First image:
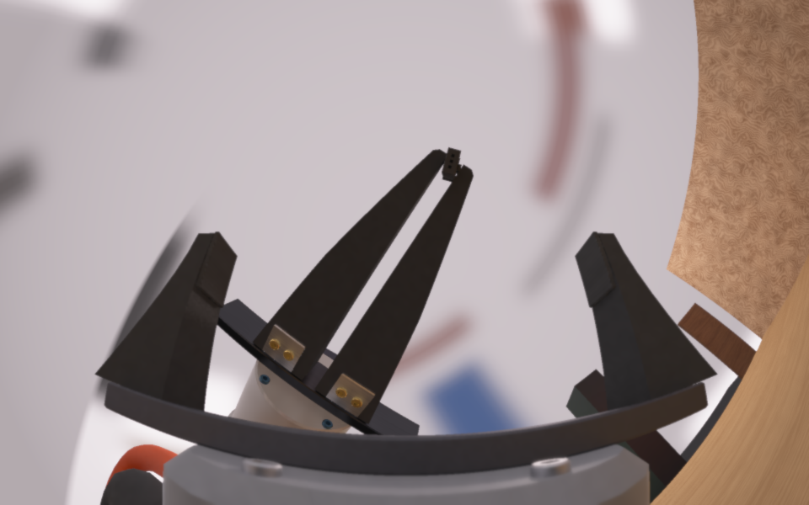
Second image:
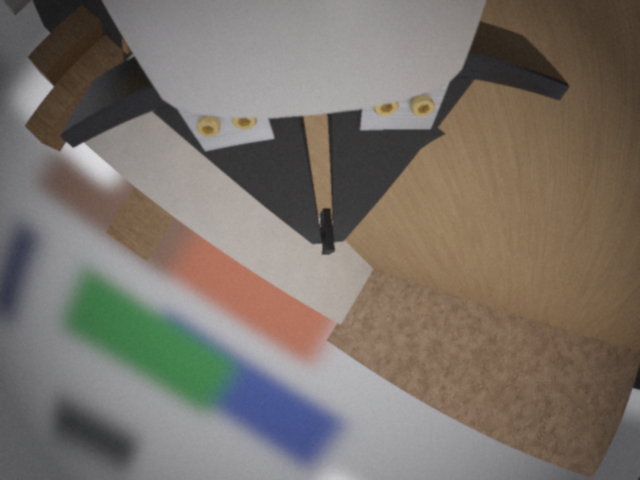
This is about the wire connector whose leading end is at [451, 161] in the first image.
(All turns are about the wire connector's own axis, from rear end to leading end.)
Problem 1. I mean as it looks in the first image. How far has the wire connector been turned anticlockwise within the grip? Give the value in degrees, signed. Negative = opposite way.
17.6
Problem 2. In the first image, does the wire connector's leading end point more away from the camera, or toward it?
toward
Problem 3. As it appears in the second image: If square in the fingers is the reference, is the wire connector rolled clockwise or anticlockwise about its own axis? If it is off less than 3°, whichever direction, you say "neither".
clockwise
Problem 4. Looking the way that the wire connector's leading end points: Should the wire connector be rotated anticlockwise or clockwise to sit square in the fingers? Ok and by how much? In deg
17.6° anticlockwise
